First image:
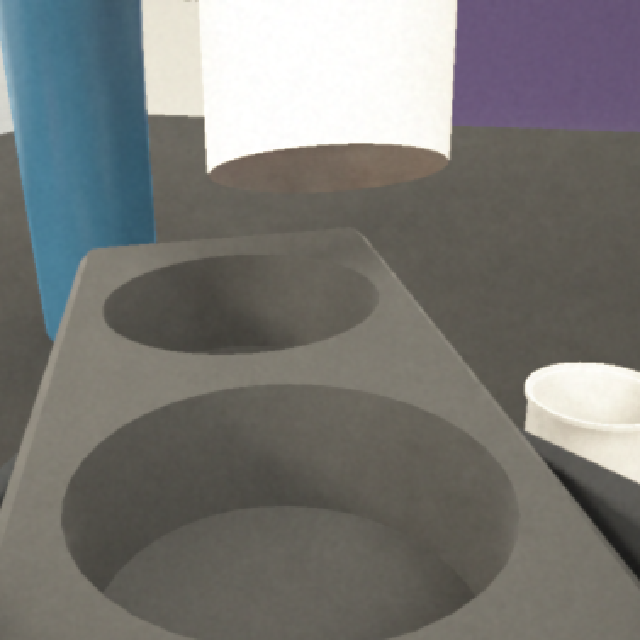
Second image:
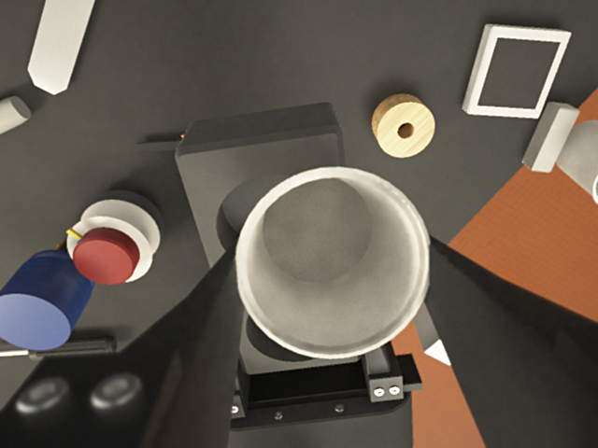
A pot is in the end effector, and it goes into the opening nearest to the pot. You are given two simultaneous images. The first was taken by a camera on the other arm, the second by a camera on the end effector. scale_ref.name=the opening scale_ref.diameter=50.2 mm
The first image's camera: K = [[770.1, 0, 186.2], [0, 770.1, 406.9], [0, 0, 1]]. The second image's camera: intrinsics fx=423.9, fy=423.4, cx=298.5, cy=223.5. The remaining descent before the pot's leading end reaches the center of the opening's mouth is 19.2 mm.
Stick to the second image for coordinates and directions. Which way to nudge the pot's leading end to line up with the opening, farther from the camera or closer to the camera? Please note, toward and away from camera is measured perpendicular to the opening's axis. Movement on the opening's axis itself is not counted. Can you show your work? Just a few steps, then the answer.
The second image: leading end at (317, 229), opening at (275, 228)
The first image: leading end at (325, 171), opening at (238, 296)
Let g be the gap along the axis, d the offset away from the second image's camera, and s the offset to the right in the second image
s ≈ 16.4 mm
In the second image it looks 0.2 mm out along the axis: 0.54 g + 0.84 d - 0.07 s = 0.2
In the first image it looks 21.6 mm out along the axis: 0.94 g - 0.35 d - 0.01 s = 21.6
Solving: g = 19.2 mm, d = -10.7 mm
Final answer: Farther
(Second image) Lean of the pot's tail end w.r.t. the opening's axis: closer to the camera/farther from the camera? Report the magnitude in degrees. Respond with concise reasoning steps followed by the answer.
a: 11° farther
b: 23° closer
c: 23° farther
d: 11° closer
If it were straight, the pot would be seen about 34° from end-on
It's seen about 11° from end-on
Its tail end leans 34 - 11 = 23° closer to the camera, so its leading end points farther from the camera
Final answer: b
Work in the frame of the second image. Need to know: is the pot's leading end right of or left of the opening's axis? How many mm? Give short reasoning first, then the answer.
Leading end at (317, 229), opening at (275, 228)
Gap along the axis ≈ 19.2 mm
Pushed straight in, it lands at (313, 203)
Its miss has a component of 39.3 px right
Scale that way ≈ 2.39 px/mm
Offset = 39.3 / 2.39 = 16.4 mm
Final answer: 16.4 mm right
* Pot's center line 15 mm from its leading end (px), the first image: (324, 86)
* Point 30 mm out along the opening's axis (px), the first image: (230, 125)
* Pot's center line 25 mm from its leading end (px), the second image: (323, 243)
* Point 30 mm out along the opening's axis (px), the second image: (274, 272)
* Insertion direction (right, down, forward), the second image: [-0.04, -0.54, 0.84]
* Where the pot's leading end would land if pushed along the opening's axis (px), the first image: (324, 272)
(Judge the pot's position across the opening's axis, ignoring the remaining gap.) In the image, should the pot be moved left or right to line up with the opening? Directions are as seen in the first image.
Left
